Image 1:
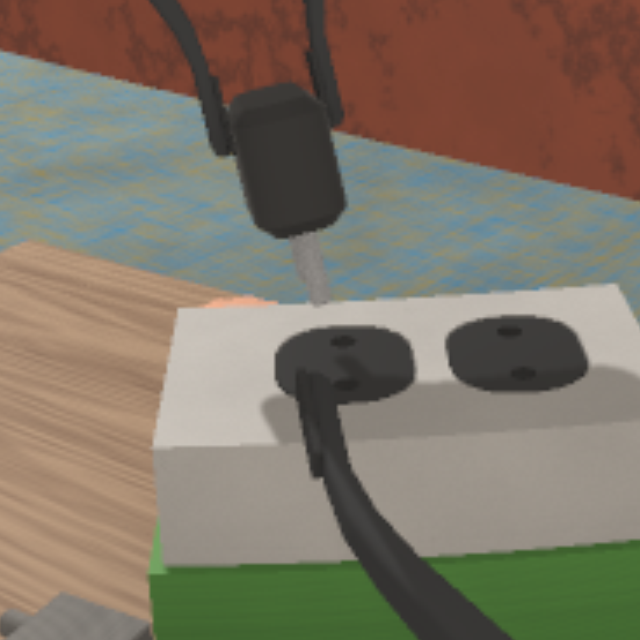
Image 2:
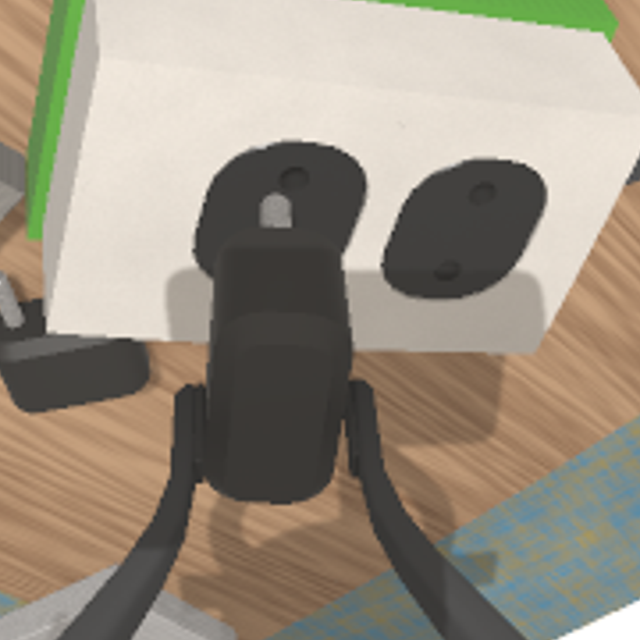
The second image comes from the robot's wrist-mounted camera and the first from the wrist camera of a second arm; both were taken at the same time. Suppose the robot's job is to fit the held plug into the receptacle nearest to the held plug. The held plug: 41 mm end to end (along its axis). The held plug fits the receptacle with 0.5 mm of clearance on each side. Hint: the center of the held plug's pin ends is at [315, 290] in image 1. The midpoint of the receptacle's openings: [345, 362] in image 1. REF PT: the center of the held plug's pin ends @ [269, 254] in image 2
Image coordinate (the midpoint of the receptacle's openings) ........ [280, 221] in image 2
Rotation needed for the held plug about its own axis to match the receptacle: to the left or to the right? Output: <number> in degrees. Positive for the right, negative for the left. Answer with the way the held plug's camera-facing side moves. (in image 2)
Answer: +8
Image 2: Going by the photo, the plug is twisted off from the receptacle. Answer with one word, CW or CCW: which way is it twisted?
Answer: CCW
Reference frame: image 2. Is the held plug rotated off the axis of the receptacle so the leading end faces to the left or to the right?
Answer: Right
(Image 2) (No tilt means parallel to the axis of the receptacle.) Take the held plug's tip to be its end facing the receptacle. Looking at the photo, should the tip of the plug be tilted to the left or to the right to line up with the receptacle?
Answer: To the left.
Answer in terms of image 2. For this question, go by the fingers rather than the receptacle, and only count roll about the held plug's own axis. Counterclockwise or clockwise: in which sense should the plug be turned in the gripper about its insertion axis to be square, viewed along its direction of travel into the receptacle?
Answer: Counterclockwise
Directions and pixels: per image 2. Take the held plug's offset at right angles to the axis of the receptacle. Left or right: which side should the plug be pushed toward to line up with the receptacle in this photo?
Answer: right
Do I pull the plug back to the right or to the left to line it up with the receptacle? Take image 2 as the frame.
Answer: right
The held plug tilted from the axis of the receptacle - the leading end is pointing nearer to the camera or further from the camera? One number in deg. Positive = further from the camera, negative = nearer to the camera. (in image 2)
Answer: +12
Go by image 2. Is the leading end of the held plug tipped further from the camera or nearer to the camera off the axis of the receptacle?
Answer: Further
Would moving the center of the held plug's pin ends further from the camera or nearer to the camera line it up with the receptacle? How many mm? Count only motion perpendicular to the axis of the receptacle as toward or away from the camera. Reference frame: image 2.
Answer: Further, 7 mm
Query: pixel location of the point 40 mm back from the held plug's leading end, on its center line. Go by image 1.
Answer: [270, 100]
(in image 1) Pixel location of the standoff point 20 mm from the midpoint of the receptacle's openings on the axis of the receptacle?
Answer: [342, 272]
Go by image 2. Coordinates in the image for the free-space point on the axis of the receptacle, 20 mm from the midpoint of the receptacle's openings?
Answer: [301, 305]
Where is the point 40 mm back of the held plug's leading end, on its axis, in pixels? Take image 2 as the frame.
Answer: [276, 423]
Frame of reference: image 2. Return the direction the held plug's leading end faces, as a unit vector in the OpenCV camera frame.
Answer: [-0.04, -0.41, 0.91]
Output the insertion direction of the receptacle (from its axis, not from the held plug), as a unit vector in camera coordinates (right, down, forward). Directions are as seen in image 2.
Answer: [-0.18, -0.56, 0.81]
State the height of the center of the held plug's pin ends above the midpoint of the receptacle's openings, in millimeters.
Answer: 14 mm
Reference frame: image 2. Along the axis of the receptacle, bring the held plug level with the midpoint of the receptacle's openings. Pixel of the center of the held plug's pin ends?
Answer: [256, 196]
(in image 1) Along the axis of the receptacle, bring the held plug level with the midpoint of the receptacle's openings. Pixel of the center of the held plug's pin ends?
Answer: [317, 352]
